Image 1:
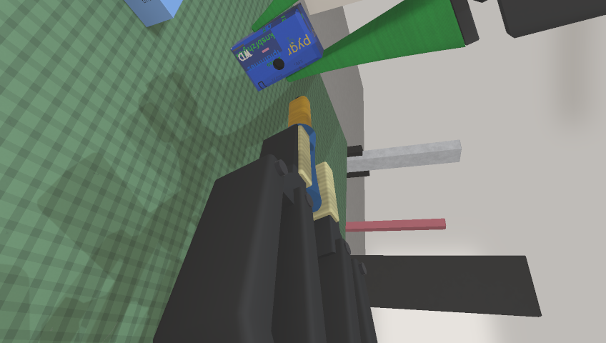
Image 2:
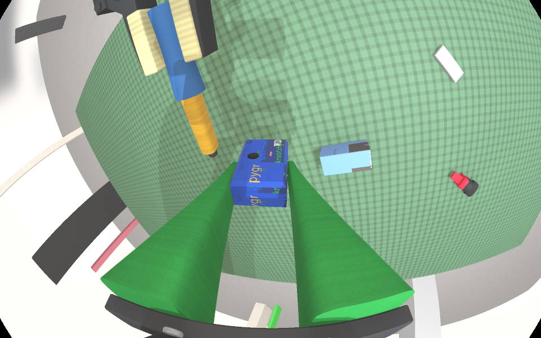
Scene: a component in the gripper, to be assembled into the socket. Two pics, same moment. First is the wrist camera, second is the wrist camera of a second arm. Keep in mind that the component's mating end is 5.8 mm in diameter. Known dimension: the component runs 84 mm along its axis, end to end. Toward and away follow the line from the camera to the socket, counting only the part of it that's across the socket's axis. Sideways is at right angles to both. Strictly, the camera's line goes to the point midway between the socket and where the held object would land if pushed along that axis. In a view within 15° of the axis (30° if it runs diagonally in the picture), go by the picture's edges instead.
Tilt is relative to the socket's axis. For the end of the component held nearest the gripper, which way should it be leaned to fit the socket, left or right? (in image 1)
left

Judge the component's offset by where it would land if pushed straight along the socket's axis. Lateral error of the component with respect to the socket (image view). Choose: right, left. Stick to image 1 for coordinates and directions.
Right

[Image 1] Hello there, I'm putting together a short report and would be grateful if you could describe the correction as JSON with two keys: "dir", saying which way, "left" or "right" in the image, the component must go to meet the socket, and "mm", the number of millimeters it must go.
{"dir": "left", "mm": 18.7}

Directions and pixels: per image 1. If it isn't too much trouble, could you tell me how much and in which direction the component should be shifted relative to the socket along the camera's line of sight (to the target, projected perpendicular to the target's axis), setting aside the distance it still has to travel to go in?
15.2 mm toward the camera
